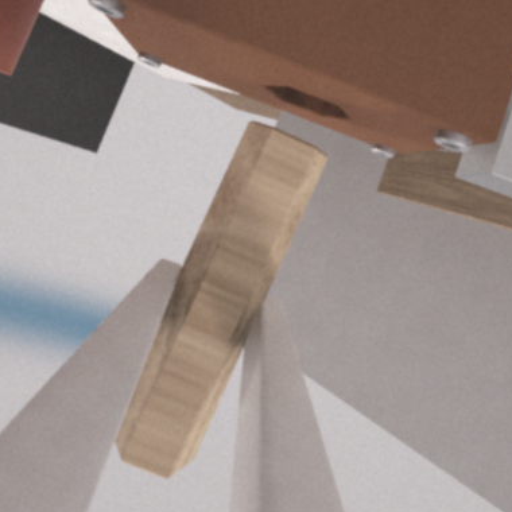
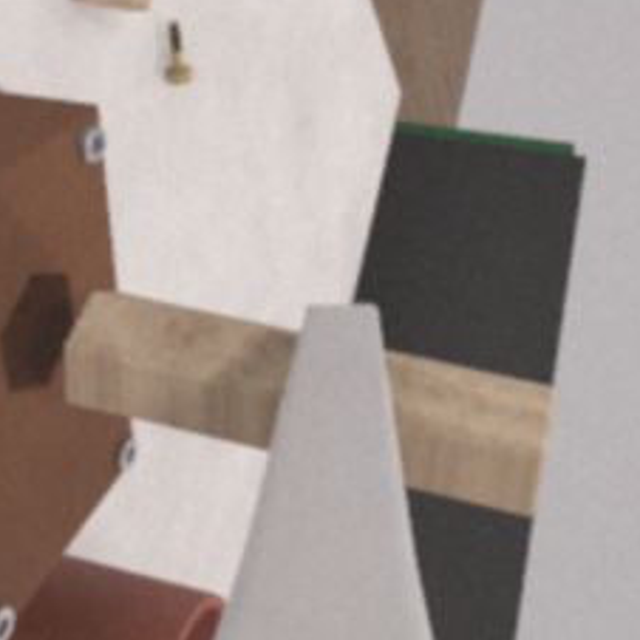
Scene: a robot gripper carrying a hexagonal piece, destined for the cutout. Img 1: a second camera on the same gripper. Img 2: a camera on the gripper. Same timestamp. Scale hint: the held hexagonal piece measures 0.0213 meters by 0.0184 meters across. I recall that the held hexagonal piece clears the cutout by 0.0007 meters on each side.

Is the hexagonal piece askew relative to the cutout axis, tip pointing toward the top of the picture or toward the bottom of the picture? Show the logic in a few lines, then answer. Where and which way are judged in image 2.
Tip at x=90, y=344
50 mm back along its center line: x=370, y=409
If it were straight, that would be at x=368, y=399
The difference has a component of 8.9 px toward the bottom of the picture
At about 6.42 px/mm, that's 8.9 / 6.42 = 1.4 mm
Its rear end leans asin(1.4 / 50) = 2° that way, so its tip points toward the top of the picture
So: up

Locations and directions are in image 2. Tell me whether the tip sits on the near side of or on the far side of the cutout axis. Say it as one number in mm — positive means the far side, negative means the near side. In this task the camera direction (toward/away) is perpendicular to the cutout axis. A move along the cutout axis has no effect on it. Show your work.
Image 2: tip at x=90, y=344, cutout at x=40, y=331
Image 1: tip at x=289, y=137, cutout at x=307, y=103
Let g be the gap along the axis, d the offset away from image 2's camera, and s the offset downward in image 2
s ≈ 0.4 mm
In image 2 it looks 8.5 mm out along the axis: 0.86 g + 0.51 d = 8.5
In image 1 it looks -1.0 mm across the axis (right is positive): -0.71 d - 0.71 s = -1.0
Solving: g = 9.3 mm, d = 1.0 mm
So: 1.0
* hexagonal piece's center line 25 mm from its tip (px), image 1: x=246, y=232
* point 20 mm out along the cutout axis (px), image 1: x=278, y=180
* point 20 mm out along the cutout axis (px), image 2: x=144, y=352
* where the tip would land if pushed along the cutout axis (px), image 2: x=43, y=334
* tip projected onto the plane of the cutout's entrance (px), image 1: x=303, y=101
